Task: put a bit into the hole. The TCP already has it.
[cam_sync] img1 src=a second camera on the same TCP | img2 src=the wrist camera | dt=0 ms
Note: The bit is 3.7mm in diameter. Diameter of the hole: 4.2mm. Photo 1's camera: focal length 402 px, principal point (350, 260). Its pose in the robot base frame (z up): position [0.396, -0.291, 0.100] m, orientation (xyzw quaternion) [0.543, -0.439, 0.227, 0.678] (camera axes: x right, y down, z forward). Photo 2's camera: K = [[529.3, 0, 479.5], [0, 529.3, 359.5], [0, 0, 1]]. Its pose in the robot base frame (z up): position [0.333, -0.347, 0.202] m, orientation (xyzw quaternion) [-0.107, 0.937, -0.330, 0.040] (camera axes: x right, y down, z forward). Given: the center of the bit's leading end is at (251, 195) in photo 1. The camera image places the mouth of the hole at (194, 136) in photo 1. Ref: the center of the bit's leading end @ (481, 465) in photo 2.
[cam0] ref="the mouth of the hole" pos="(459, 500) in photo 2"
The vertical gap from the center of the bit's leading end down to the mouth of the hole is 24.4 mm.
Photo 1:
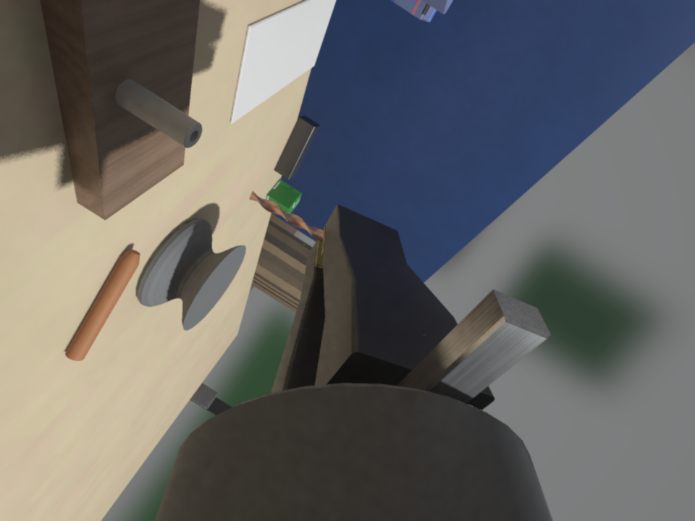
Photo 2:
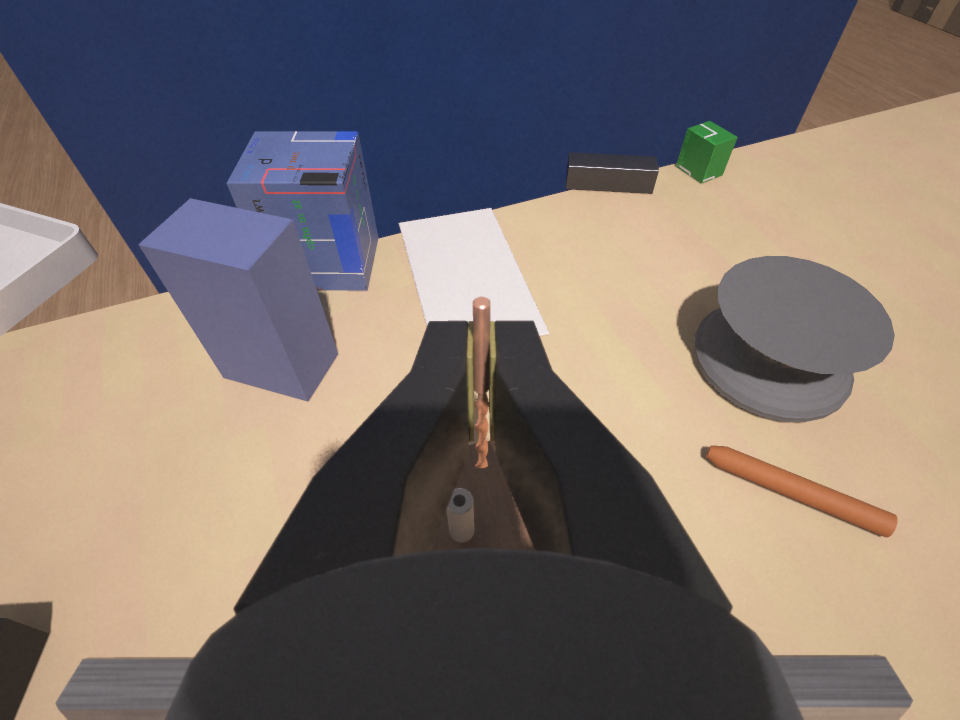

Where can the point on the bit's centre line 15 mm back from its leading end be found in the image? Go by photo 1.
(290, 218)

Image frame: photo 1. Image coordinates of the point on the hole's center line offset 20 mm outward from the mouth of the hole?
(247, 170)

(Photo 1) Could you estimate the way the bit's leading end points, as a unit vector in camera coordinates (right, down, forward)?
[-0.86, -0.50, -0.10]

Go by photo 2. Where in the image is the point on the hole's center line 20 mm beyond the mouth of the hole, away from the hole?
(457, 472)

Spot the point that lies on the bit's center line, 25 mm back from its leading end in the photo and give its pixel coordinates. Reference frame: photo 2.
(481, 411)

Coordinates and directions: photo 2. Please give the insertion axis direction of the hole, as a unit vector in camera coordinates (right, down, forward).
[0.01, 0.63, 0.78]

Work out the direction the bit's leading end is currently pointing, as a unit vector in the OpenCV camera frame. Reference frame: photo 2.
[0.00, 0.69, 0.72]

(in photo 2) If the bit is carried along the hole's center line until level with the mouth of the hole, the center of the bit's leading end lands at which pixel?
(481, 501)

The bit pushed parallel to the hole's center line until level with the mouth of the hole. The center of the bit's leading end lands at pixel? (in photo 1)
(188, 155)

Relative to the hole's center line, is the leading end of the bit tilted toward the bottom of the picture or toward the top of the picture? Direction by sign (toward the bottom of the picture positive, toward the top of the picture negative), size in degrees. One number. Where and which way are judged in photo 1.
2.5

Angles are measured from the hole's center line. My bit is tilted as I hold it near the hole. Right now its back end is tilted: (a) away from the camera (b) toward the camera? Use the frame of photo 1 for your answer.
a

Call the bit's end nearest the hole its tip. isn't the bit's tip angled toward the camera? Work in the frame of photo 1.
yes

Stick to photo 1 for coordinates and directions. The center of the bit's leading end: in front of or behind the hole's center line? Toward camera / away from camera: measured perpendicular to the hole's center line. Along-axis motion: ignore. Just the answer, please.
Behind

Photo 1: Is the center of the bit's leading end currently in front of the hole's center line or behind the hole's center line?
Behind

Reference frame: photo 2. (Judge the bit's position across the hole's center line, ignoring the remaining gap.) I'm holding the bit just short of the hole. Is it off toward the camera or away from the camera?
It's off toward the camera.

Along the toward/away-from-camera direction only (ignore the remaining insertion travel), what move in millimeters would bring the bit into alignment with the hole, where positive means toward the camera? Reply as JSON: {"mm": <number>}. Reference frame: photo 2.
{"mm": -0.6}

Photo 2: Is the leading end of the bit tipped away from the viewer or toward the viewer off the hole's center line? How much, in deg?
5.1 degrees toward

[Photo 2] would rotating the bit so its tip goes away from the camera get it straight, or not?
yes
